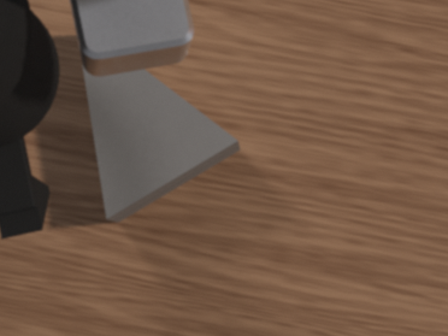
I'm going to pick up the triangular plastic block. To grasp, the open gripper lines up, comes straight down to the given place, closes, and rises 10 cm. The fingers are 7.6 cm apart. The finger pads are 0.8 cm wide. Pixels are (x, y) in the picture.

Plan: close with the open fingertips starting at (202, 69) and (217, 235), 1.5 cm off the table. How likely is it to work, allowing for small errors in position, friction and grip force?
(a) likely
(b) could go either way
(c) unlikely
b
